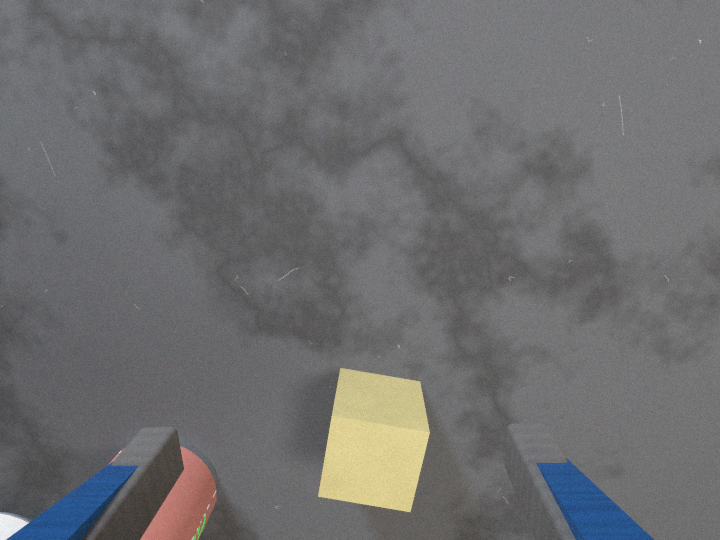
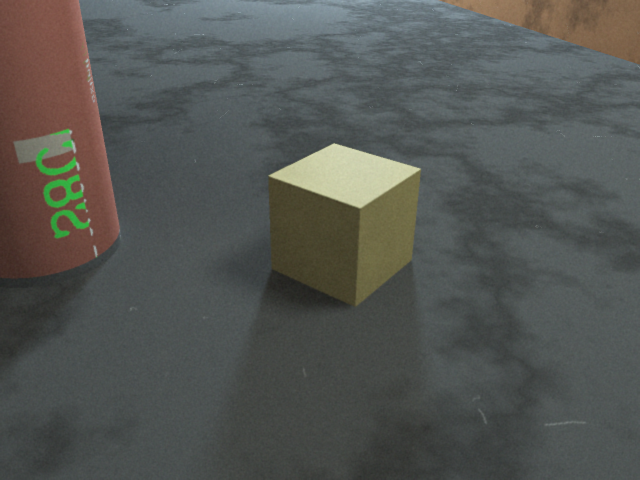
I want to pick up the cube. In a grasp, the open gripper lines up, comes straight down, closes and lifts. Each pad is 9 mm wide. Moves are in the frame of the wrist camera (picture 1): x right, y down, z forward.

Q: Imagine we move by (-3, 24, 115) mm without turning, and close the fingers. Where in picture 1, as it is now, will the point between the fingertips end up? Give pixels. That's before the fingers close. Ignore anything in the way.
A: (344, 397)

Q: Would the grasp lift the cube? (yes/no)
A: no

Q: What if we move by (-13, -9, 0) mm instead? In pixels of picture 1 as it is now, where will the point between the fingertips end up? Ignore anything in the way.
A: (280, 407)

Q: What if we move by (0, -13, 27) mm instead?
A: (344, 359)
